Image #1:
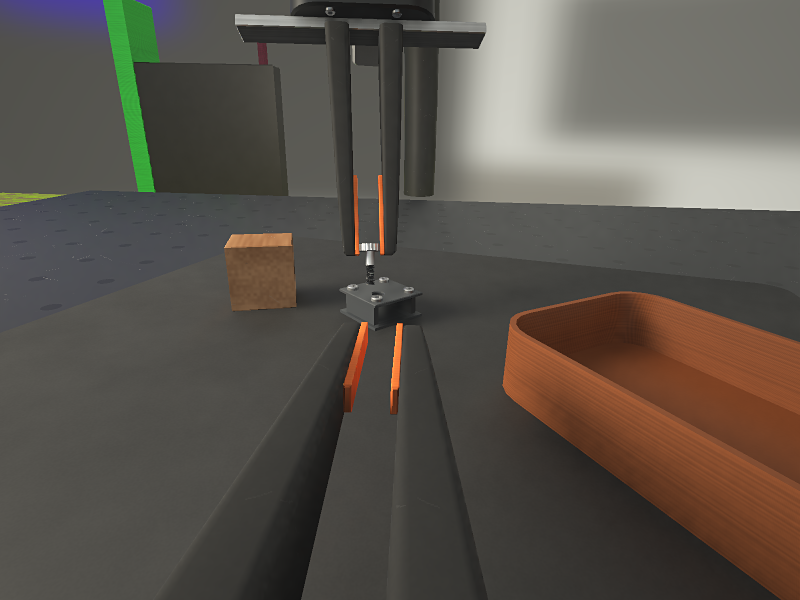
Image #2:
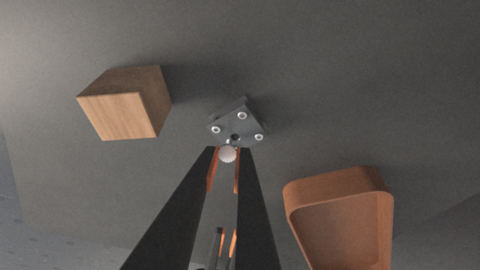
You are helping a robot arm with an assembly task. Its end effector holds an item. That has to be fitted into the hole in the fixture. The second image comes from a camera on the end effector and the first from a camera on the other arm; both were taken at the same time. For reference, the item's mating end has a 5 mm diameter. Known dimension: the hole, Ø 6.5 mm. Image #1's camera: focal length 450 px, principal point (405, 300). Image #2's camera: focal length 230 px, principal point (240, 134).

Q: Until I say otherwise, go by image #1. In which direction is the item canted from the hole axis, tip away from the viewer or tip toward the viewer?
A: toward
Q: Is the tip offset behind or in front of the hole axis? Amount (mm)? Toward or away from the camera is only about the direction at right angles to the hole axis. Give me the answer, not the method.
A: in front, 0.2 mm
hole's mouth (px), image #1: (378, 293)
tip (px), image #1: (370, 284)
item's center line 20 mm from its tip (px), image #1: (369, 248)
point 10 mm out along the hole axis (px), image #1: (378, 276)
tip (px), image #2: (229, 141)
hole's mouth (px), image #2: (235, 137)
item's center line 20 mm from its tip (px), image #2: (227, 152)
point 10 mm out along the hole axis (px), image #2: (234, 146)
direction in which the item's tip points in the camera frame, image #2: [0.02, -0.32, 0.95]
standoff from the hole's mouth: 5.0 mm
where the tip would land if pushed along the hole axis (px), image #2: (229, 137)
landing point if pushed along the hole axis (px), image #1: (370, 293)
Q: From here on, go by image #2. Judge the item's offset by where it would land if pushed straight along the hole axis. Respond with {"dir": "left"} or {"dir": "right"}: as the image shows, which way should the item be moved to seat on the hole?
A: {"dir": "right"}
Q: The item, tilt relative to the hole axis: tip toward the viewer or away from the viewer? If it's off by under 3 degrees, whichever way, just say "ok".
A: away
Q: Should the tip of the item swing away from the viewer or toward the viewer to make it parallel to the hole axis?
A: toward
